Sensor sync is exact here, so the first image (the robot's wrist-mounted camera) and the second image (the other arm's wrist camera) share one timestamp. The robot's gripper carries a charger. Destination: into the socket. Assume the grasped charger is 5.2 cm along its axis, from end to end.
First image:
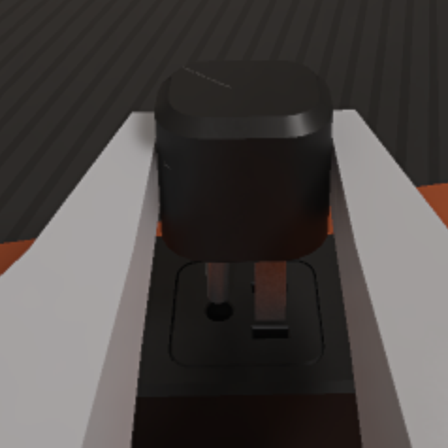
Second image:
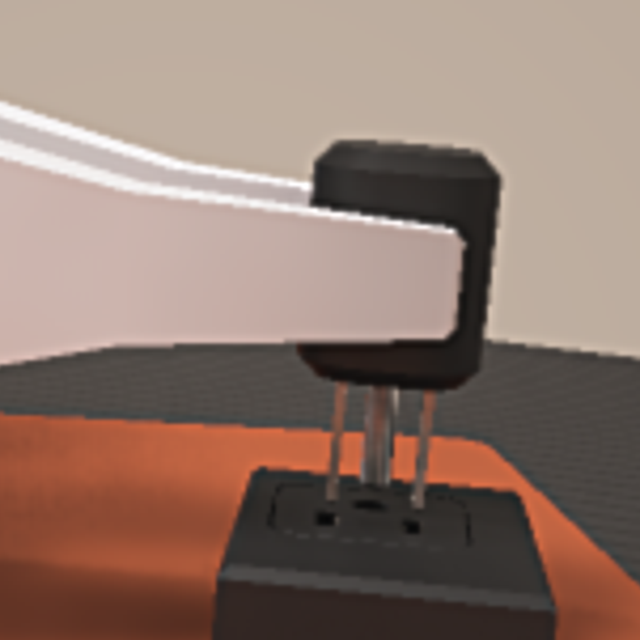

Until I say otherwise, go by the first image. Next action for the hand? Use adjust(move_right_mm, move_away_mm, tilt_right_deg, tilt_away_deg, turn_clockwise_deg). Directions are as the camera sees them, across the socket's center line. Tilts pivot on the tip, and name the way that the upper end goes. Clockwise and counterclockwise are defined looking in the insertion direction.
adjust(0.2, -0.4, 0, 0, 0)
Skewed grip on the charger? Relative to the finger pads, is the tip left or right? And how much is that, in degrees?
0 deg
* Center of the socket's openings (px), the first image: (246, 309)
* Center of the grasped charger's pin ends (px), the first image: (245, 296)
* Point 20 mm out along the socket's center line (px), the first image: (245, 235)
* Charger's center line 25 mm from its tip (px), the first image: (244, 201)
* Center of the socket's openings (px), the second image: (370, 514)
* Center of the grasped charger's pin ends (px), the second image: (374, 493)
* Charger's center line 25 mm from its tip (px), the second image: (390, 329)
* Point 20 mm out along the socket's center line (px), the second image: (382, 384)
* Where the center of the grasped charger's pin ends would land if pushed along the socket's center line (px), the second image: (372, 514)
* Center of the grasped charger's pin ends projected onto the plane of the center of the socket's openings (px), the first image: (245, 308)
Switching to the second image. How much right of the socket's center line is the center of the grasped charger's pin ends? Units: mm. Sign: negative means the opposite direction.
+0.3
